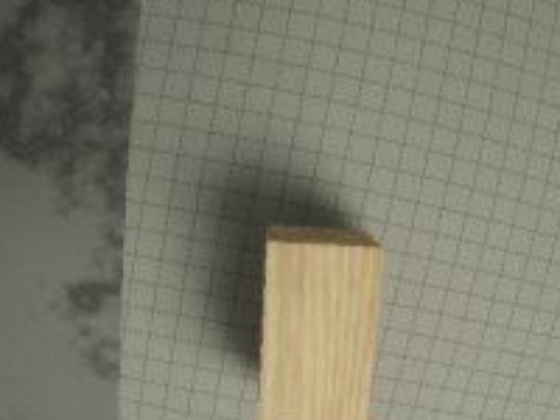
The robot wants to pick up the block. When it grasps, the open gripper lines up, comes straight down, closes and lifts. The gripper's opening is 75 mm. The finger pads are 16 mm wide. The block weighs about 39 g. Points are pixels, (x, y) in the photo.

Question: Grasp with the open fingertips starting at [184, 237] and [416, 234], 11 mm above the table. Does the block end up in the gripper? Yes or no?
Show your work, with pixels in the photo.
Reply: Way in: clear.
The fingers overlap it by 24 mm from their tips.
Width at the pads: 33 mm
Once gripped, the pads press on it head-on.
Weight: about 39 g
Center of mass: [315, 323], 26 mm horizontally from the middle of where it's gripped
The pads can hold that.
Answer: Yes
